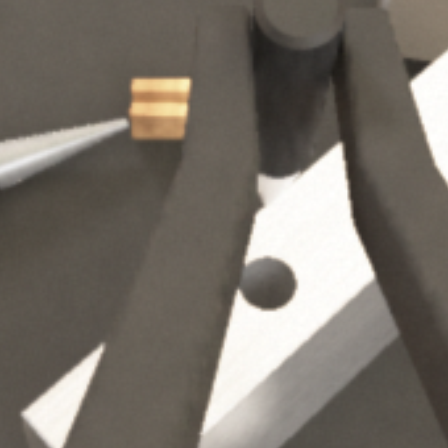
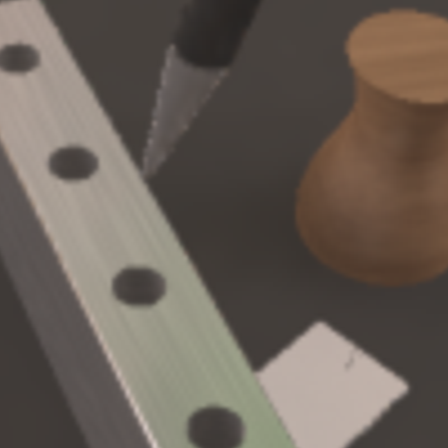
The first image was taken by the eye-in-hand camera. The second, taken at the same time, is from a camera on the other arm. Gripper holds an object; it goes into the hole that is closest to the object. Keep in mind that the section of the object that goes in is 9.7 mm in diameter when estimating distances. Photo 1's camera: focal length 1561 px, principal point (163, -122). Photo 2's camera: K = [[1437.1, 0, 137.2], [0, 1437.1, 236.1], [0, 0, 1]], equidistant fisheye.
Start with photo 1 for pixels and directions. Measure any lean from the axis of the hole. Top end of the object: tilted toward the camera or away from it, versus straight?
Toward
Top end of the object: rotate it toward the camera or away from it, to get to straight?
Away
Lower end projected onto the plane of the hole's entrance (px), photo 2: (141, 289)
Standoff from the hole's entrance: 29.1 mm
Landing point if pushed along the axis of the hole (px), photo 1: (264, 286)
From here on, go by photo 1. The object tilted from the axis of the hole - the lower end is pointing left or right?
Left
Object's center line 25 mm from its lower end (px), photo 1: (275, 153)
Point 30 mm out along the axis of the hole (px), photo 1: (272, 194)
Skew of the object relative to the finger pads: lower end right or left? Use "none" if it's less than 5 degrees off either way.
none
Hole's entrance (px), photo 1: (267, 283)
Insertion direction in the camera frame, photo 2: [-0.03, 0.68, 0.73]
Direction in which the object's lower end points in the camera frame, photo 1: [0.02, 0.44, 0.90]
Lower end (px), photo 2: (147, 173)
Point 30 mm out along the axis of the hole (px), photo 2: (145, 166)
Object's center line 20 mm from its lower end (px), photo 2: (183, 92)
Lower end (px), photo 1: (268, 200)
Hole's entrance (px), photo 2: (139, 286)
